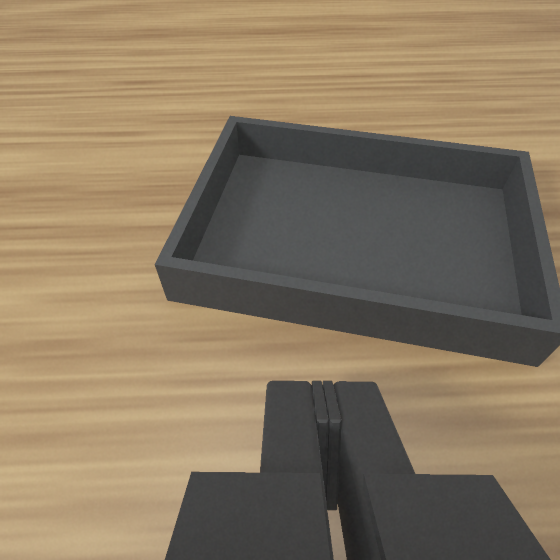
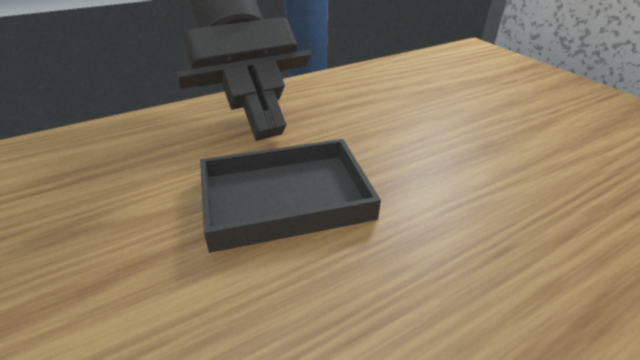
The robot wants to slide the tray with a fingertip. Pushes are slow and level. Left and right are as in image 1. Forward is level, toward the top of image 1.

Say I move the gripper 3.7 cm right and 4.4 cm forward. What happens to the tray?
It slides, and turns counterclockwise by about 15° (seen from above).

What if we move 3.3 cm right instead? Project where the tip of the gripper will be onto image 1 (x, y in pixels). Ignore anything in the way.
[452, 420]

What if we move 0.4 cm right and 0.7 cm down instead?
[333, 429]
